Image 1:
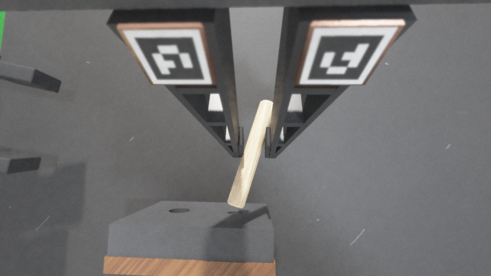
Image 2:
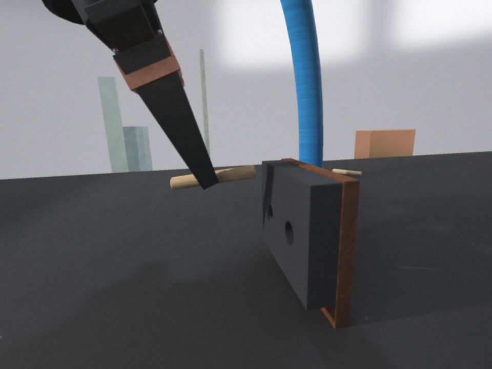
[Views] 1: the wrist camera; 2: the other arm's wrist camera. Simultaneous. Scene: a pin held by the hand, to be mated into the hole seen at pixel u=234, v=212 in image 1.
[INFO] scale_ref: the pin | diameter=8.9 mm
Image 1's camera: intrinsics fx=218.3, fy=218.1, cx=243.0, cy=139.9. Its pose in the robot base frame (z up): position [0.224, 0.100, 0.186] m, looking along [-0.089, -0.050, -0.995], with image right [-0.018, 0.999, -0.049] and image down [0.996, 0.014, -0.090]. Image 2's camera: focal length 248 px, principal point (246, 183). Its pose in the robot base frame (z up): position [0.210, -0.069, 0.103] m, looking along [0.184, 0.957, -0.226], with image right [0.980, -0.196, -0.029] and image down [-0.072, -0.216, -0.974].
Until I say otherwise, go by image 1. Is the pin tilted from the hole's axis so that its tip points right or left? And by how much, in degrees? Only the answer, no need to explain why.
left, 17 degrees

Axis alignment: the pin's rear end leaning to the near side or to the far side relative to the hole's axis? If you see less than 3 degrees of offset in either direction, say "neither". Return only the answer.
far side

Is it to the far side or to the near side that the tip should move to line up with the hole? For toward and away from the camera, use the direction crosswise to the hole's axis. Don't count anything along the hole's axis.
far side

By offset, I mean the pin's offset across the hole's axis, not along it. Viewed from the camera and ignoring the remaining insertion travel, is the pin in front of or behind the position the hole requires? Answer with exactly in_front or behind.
in_front
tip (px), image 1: (235, 205)
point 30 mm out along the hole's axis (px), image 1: (235, 164)
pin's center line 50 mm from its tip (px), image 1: (263, 117)
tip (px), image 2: (255, 171)
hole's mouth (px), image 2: (270, 211)
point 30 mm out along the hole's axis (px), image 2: (227, 216)
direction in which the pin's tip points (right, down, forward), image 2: [0.98, -0.14, -0.13]
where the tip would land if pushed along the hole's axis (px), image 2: (269, 170)
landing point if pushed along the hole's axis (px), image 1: (234, 225)
